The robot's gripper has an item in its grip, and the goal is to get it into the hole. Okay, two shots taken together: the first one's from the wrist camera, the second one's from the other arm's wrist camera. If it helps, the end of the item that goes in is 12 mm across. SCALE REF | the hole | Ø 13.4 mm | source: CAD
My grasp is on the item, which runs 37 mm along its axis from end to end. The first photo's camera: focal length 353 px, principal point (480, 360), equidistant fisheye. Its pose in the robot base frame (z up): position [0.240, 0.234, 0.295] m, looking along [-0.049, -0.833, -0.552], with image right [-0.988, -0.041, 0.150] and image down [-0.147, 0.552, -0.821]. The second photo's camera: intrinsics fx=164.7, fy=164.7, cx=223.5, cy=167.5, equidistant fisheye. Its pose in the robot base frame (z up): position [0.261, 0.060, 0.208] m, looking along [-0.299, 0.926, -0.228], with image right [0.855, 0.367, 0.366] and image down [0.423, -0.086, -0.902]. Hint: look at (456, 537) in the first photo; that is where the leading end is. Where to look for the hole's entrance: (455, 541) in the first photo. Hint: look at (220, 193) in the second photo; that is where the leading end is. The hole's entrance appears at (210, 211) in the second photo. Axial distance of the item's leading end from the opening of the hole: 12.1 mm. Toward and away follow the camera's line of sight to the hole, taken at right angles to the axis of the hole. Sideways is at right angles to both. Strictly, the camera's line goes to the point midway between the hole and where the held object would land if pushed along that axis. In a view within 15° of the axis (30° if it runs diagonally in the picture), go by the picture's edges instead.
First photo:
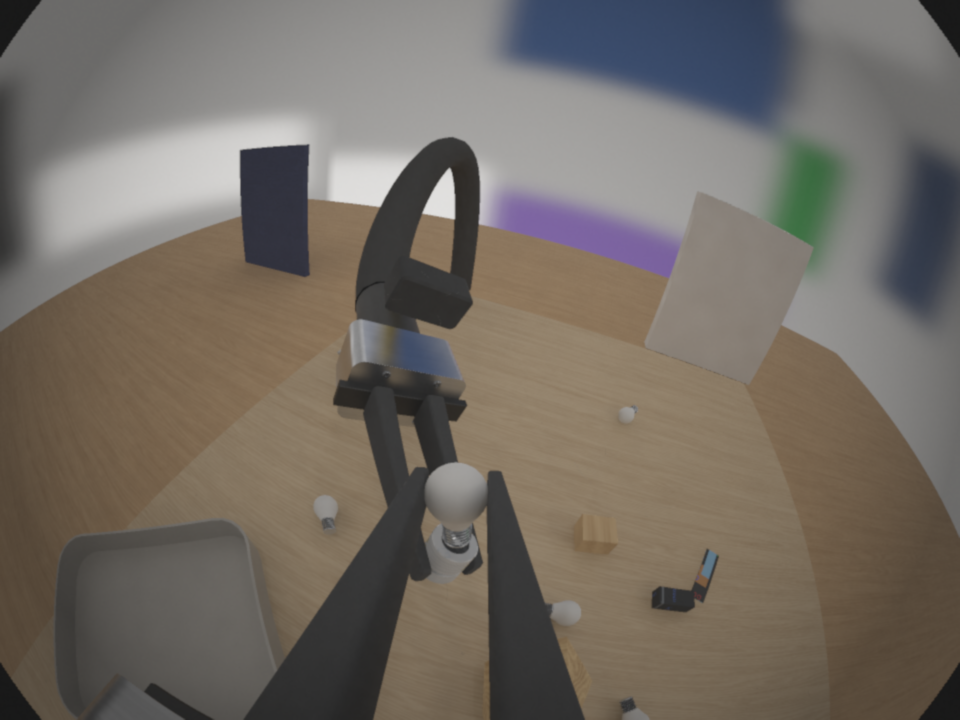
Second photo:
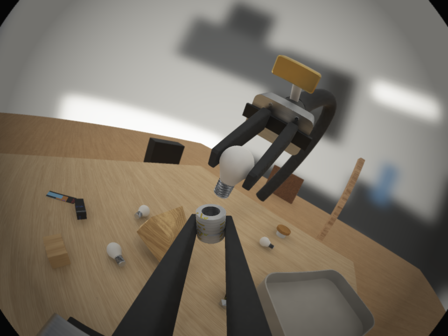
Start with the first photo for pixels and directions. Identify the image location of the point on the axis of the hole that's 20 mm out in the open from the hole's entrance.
(474, 516)
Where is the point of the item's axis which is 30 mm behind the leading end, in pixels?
(456, 486)
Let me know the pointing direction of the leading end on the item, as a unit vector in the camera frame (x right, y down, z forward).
[-0.04, 0.91, 0.42]
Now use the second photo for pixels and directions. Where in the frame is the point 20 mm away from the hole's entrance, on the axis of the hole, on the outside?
(211, 185)
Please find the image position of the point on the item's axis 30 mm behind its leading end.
(239, 158)
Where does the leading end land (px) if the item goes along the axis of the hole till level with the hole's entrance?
(220, 208)
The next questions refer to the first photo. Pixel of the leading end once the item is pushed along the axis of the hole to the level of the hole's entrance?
(445, 551)
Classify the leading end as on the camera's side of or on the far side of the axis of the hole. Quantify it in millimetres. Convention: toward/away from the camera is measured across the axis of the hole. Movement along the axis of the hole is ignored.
Camera's side, 8.2 mm
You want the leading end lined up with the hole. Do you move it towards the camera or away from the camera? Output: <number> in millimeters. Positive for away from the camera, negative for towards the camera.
8.2
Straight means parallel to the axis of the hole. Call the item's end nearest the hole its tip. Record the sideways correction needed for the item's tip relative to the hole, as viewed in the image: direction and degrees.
Left, 21°
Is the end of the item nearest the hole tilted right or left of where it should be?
right
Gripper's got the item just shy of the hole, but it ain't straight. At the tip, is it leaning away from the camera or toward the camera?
Away
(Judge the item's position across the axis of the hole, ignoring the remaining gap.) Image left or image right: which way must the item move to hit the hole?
Image right
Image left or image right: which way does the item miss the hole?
Image left
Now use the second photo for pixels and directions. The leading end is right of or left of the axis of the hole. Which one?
Right
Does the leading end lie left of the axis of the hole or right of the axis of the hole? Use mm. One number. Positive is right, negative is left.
6.9
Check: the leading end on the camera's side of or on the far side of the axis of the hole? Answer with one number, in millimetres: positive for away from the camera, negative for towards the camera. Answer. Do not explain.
4.5
